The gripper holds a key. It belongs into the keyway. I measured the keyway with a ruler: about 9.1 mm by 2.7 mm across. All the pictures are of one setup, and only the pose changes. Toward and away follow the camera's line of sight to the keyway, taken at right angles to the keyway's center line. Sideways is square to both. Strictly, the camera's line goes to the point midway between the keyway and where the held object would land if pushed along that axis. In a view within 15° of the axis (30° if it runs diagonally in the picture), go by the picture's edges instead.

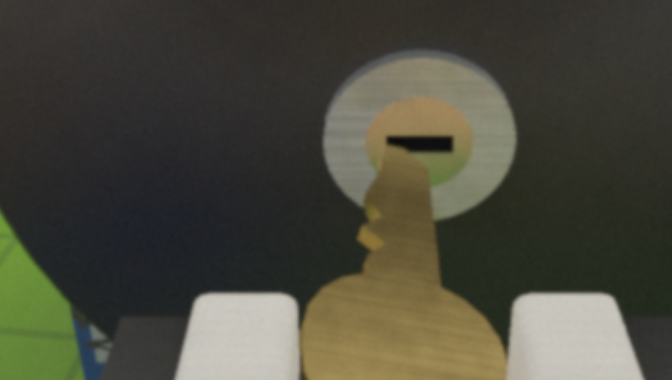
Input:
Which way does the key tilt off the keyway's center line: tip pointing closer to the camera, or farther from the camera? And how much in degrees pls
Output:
closer, 4 degrees

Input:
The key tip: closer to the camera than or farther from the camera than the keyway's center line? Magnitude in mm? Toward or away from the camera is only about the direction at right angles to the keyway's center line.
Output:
closer, 3.6 mm

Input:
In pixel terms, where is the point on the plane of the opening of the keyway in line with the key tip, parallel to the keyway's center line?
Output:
[390, 122]

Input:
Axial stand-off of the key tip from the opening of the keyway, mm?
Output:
7.4 mm

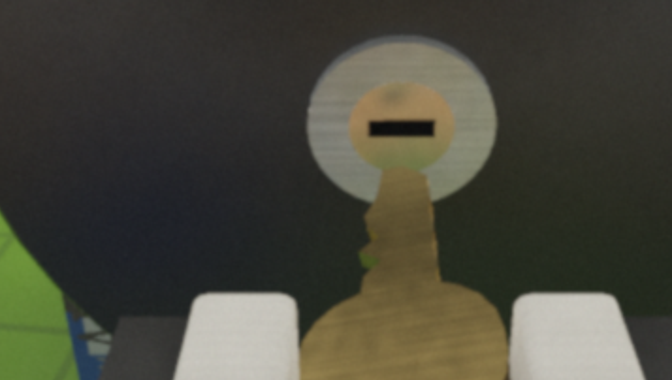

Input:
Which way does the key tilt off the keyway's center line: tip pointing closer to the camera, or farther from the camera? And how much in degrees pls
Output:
0 degrees

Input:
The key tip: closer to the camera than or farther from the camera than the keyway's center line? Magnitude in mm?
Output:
farther, 0.5 mm

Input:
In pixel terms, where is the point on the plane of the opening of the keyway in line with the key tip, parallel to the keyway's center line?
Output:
[392, 131]

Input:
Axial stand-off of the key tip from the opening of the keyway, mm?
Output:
10.5 mm

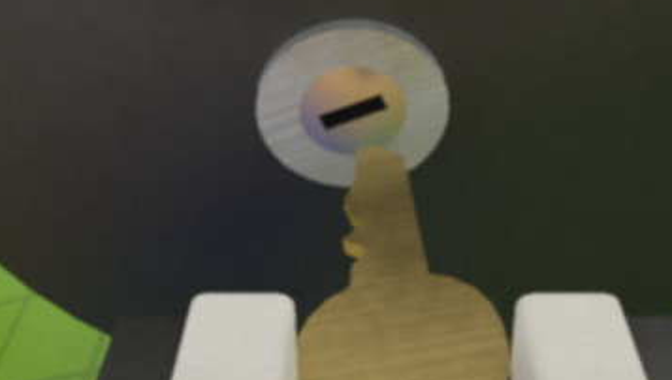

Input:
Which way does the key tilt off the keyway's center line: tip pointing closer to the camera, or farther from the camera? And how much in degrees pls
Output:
farther, 1 degree

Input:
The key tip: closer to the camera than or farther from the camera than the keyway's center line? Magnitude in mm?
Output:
closer, 0.4 mm

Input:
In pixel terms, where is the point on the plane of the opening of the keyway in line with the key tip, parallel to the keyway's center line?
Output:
[365, 108]

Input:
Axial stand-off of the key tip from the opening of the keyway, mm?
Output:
9.7 mm

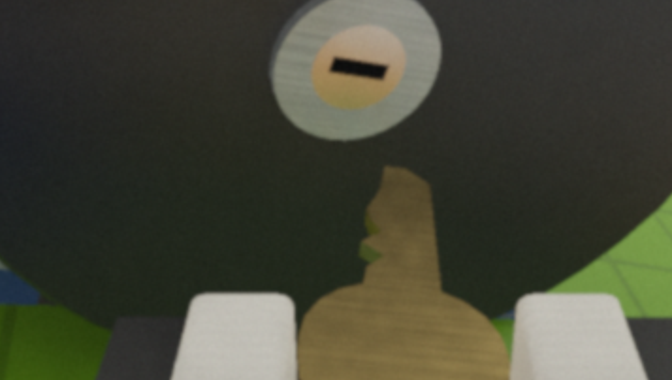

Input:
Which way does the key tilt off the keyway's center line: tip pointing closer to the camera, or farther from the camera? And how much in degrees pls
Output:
farther, 13 degrees

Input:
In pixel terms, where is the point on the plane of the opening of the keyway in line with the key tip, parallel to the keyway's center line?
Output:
[341, 76]

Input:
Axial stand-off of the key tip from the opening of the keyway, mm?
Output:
23.6 mm

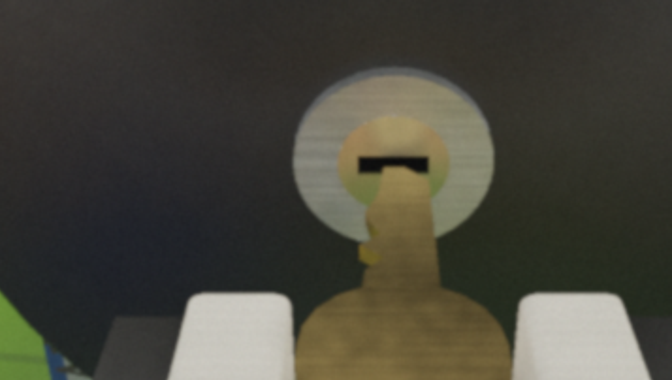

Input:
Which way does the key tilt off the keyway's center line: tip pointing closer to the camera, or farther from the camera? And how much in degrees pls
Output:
0 degrees

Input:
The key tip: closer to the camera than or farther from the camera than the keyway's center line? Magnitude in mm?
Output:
0.0 mm

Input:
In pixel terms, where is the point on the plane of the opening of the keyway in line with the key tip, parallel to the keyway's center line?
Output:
[393, 165]

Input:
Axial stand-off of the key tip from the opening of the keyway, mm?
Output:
2.1 mm

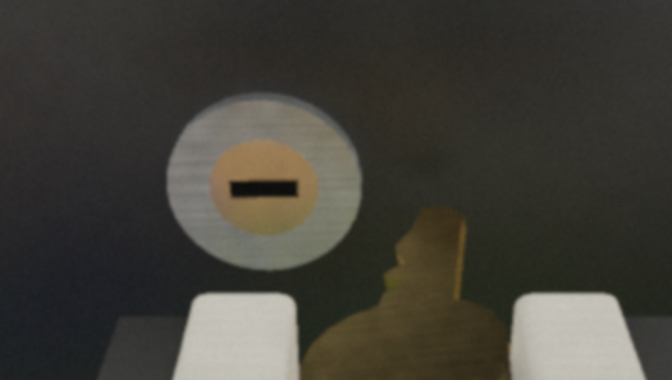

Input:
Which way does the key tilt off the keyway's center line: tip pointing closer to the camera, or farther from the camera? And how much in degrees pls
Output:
farther, 4 degrees

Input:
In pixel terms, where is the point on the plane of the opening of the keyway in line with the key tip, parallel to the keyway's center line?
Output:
[430, 194]

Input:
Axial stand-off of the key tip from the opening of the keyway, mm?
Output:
4.9 mm

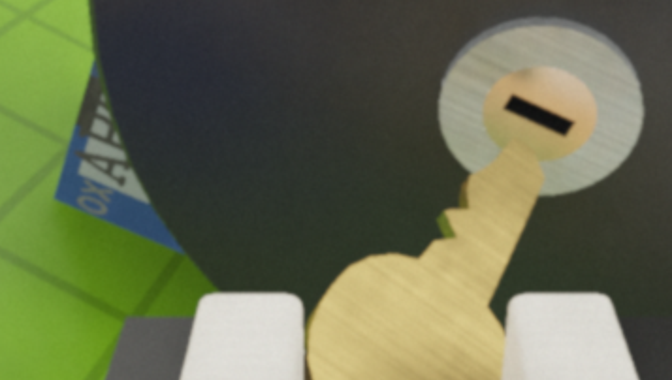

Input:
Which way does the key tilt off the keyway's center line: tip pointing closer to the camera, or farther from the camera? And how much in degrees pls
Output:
closer, 6 degrees

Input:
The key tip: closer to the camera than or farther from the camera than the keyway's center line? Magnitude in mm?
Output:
closer, 1.3 mm

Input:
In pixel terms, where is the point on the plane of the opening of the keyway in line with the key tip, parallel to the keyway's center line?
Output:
[519, 106]

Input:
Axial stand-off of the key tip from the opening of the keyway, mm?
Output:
9.0 mm

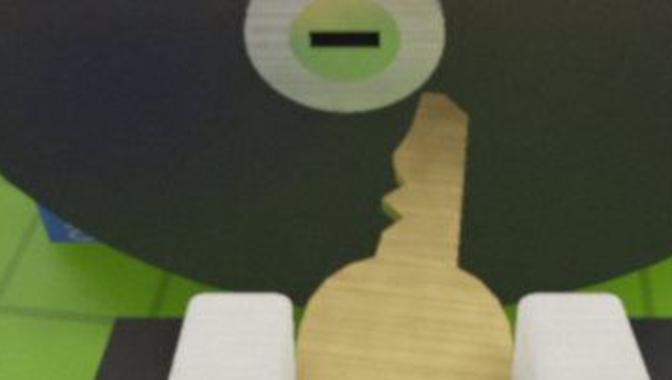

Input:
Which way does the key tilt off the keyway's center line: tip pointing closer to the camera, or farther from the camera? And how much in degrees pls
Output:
closer, 5 degrees

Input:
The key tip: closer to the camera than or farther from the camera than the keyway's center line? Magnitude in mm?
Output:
0.0 mm

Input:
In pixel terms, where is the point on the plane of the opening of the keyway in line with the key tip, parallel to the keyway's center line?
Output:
[428, 37]

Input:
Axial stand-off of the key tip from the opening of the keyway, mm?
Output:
11.8 mm
